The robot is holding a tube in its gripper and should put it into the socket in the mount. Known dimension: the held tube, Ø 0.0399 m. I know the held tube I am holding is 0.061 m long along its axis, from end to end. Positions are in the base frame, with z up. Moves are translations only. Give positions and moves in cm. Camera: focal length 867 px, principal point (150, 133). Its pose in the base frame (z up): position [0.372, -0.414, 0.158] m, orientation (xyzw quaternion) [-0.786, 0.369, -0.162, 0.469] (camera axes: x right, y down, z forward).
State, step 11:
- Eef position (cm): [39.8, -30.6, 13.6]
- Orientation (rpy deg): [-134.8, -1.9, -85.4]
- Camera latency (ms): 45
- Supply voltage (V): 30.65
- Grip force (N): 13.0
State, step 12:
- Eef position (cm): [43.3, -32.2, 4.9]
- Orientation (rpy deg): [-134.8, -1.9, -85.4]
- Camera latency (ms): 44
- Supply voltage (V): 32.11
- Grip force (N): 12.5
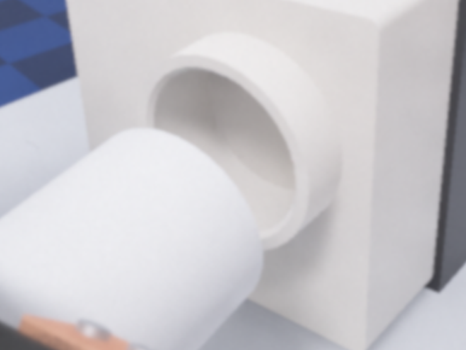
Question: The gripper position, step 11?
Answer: [39.8, -30.6, 13.6]
